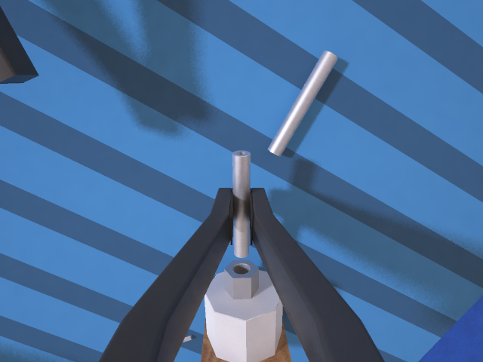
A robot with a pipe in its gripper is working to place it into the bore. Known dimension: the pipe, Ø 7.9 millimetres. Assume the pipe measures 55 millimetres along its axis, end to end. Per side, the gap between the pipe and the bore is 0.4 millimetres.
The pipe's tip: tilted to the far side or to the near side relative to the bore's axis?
far side

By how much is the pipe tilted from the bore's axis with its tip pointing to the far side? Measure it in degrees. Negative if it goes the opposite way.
7

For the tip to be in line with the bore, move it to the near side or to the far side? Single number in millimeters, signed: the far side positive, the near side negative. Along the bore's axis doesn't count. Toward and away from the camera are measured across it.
1

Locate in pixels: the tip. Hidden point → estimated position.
(241, 252)

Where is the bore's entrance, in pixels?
(241, 268)

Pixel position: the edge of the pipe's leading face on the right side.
(249, 252)

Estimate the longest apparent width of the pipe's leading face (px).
15

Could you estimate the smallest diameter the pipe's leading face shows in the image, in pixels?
10

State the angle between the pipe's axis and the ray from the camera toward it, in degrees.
50

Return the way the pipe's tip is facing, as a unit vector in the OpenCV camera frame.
[0.00, 0.90, 0.43]

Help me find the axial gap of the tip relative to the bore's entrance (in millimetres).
10

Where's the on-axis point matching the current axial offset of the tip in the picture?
(241, 252)

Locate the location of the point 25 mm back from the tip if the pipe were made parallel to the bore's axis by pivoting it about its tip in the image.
(240, 208)

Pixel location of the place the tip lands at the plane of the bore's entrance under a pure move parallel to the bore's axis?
(241, 269)
